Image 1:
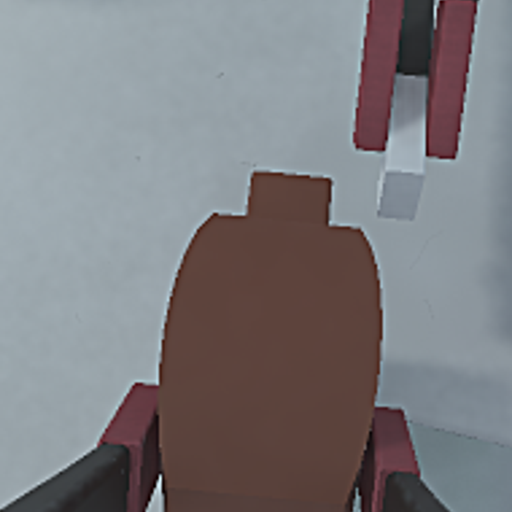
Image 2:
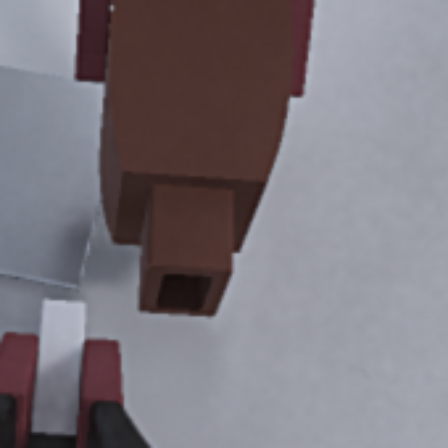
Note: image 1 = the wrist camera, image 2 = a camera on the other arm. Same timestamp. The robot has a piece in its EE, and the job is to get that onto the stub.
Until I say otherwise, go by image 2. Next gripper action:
Swing the piece's back end 9 deg away from the camera, pivoting on its leading end. Shift the piece 21.3 mm left and 0.6 mm towards the camera. Then guide it straight on.

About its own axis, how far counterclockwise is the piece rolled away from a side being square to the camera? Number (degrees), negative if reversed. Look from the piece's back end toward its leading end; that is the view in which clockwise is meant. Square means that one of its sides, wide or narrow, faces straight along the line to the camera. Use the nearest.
6
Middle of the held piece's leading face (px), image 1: (288, 215)
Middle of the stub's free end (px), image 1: (400, 196)
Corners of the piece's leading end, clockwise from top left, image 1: (252, 168), (333, 177), (322, 259), (248, 251)
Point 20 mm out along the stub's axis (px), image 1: (395, 282)
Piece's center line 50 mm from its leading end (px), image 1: (264, 435)
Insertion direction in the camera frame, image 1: [0.08, -0.85, 0.51]
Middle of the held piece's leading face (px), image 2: (183, 292)
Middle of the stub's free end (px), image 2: (63, 322)
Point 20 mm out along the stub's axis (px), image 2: (70, 230)
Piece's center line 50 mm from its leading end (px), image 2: (189, 62)
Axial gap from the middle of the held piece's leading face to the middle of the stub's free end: 7.8 mm
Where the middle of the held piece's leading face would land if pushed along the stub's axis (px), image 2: (182, 330)
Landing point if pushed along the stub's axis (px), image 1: (292, 183)
